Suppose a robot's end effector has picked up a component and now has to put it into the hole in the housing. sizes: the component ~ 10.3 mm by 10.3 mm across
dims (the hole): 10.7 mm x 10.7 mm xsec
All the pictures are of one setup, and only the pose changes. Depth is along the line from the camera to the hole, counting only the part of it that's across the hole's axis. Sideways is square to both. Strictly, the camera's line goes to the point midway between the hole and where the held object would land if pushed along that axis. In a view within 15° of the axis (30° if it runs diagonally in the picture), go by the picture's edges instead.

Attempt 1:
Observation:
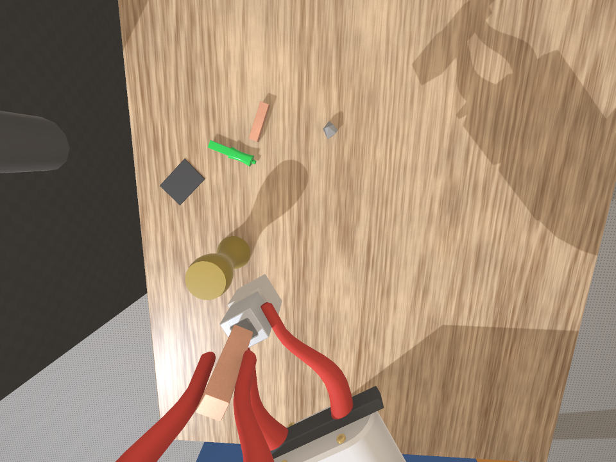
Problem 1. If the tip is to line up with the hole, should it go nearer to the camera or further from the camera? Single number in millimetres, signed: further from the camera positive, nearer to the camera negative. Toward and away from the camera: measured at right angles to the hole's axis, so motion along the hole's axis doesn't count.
-1.3
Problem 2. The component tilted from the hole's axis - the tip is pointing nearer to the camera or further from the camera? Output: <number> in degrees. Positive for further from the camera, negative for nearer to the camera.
-6
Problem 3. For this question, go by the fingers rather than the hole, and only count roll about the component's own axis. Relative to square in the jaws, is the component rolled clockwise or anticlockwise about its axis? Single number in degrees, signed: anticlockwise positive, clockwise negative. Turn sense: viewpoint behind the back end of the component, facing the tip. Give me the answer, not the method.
-28

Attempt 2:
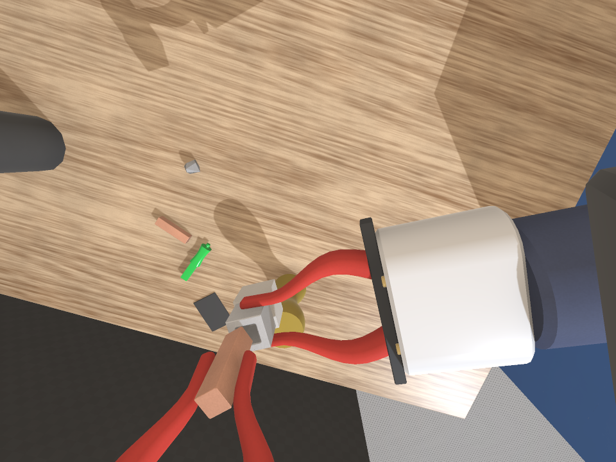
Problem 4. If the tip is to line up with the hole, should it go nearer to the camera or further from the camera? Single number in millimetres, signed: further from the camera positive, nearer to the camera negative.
-2.8
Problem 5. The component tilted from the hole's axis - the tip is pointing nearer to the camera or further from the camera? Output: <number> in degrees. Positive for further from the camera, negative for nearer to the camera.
-1
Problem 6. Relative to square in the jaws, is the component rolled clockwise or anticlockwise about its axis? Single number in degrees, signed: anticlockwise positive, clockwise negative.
28
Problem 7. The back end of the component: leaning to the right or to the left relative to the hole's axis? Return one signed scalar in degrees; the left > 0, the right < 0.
-1

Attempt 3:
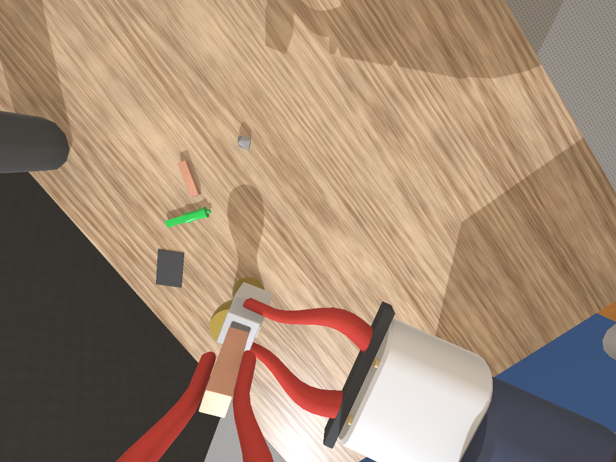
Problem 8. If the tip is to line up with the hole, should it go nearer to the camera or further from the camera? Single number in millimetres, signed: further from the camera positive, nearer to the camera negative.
2.3
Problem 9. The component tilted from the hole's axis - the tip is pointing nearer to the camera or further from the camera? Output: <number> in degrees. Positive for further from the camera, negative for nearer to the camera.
-4
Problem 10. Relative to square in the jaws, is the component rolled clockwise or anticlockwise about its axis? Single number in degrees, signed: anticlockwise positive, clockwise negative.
-23
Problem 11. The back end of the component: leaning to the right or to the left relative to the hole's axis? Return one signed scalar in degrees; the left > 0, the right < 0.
-4

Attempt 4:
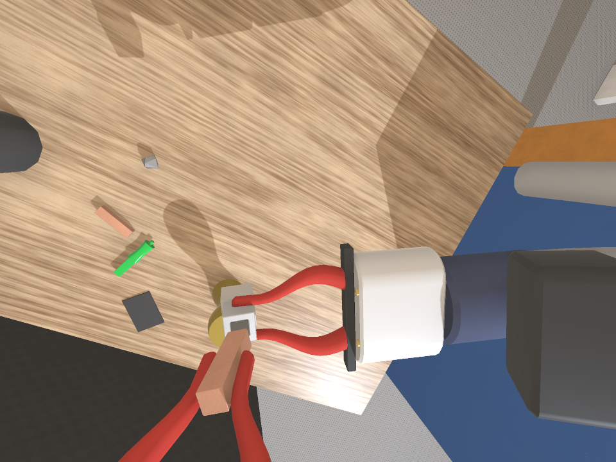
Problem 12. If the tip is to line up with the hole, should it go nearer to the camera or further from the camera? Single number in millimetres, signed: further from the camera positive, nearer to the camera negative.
9.1
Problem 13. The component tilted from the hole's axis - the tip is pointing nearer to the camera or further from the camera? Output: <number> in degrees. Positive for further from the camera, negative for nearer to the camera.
0
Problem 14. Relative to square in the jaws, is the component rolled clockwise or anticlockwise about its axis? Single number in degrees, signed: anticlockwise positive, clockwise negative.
10
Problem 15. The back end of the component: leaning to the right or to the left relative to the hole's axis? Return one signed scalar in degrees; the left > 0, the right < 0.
16

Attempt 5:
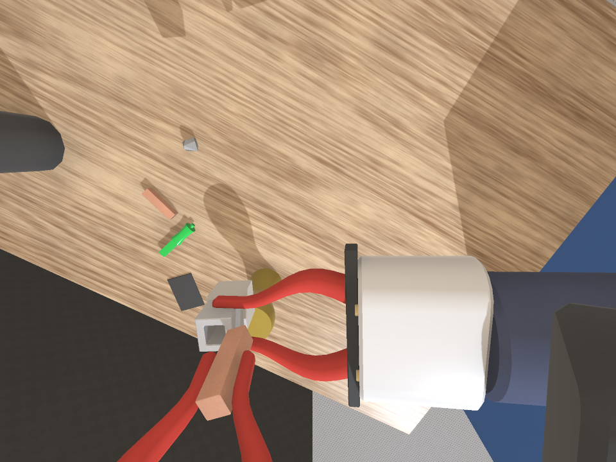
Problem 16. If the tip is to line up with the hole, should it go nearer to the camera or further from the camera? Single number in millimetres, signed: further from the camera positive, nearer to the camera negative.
6.3
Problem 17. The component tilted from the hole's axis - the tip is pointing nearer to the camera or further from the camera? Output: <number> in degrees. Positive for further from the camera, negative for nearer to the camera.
-5
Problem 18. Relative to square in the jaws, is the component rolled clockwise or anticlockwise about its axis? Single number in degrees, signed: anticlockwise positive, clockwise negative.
18
